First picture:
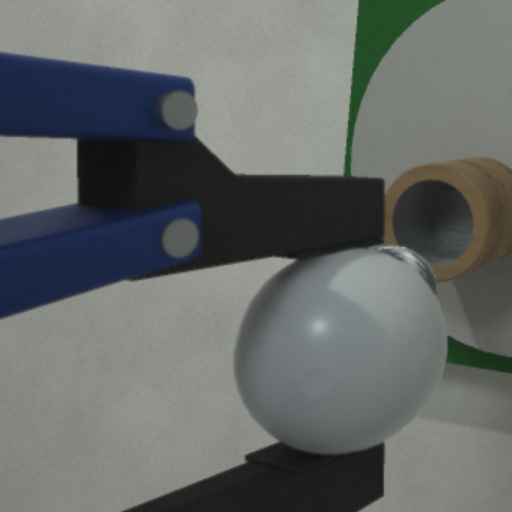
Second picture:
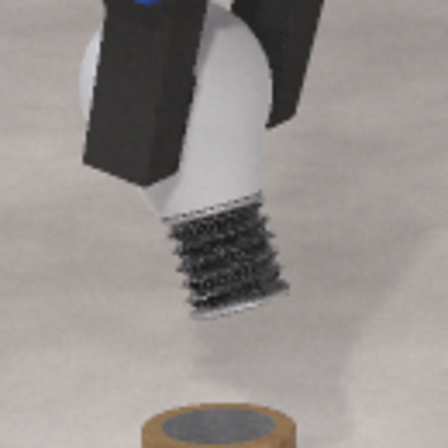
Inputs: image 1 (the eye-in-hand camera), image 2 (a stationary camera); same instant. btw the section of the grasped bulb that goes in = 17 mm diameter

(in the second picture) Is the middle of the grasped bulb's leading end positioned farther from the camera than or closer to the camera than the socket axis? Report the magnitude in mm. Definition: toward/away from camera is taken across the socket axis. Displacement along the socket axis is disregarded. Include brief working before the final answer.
The second picture: leading end at (241, 306), socket at (218, 426)
The first picture: leading end at (392, 289), socket at (432, 223)
Let g be the gap along the axis, d the offset away from the second picture's camera, and s the offset to the right in the second picture
s ≈ 4.2 mm
In the second picture it looks 18.9 mm out along the axis: 0.95 g + 0.32 d = 18.9
In the first picture it looks 9.8 mm across the axis (down is positive): 0.98 d + 0.22 s = 9.8
Solving: g = 16.8 mm, d = 9.1 mm
Final answer: 9.1 mm farther
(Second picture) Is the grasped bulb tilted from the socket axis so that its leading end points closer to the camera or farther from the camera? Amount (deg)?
11° closer
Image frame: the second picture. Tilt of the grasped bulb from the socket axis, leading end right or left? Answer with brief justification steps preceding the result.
Leading end at (241, 306)
20 mm back along its center line: (205, 184)
If it were straight, that would be at (237, 184)
The difference has a component of 32.2 px left
At about 6.49 px/mm, that's 32.2 / 6.49 = 5.0 mm
Its back end leans asin(5.0 / 20) = 14° that way, so its leading end points right
Final answer: right
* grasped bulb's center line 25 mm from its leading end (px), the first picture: (360, 327)
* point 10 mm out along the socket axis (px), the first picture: (407, 229)
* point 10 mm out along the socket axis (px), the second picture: (216, 365)
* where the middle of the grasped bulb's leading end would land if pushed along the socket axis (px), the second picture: (245, 406)
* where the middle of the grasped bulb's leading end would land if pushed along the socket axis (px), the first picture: (435, 272)
